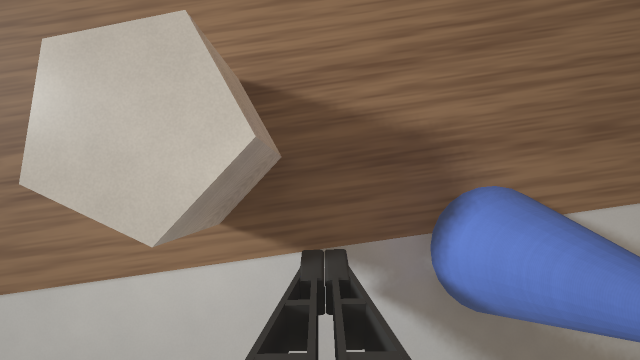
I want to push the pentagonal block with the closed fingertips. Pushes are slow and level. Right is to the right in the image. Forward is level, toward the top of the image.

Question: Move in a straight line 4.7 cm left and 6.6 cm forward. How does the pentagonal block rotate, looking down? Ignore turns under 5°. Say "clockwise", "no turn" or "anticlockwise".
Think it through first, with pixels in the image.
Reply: The push goes from (324, 265) to (210, 100).
In the image, it goes mostly up.
The center of mass is at (176, 138). Projected to the push's height, it's at (186, 141).
The push's line passes right of the center of mass.
Pushing up, right of the center of mass, turns it counterclockwise.
Answer: anticlockwise

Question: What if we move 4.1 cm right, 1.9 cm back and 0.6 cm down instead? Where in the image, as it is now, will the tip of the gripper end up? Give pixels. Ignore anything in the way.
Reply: (423, 307)
